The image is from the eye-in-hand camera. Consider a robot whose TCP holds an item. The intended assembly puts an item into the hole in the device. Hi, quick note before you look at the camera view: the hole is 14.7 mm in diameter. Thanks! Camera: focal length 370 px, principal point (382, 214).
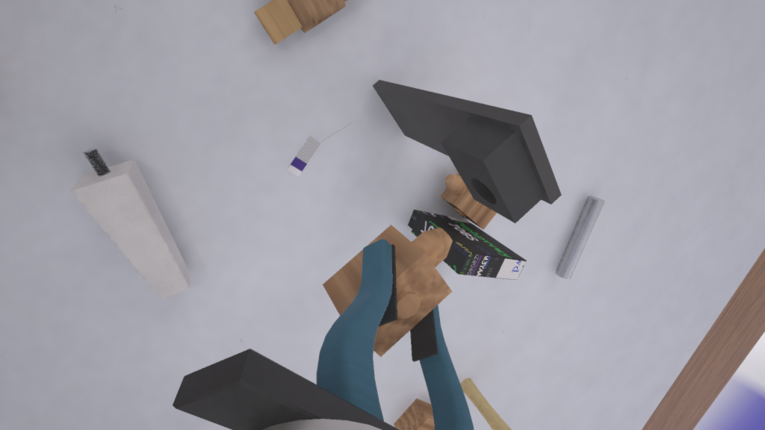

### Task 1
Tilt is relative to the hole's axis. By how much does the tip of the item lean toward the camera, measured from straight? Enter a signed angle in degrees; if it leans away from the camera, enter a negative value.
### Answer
-2.8°
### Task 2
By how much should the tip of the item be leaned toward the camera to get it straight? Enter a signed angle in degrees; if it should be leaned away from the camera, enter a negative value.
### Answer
2.8°
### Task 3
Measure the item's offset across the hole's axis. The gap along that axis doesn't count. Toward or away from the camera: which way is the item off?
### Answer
Toward the camera
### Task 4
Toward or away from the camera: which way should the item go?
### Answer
Away from the camera
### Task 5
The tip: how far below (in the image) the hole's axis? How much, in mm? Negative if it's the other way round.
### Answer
3
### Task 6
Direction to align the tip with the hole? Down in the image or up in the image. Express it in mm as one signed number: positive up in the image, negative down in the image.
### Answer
3
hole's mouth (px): (483, 191)
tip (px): (445, 234)
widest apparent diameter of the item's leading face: 19 px
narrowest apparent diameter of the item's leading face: 4 px
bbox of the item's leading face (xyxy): [439, 227, 452, 241]
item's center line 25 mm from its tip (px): (399, 276)
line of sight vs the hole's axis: 73.1 degrees
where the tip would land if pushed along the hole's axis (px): (490, 193)
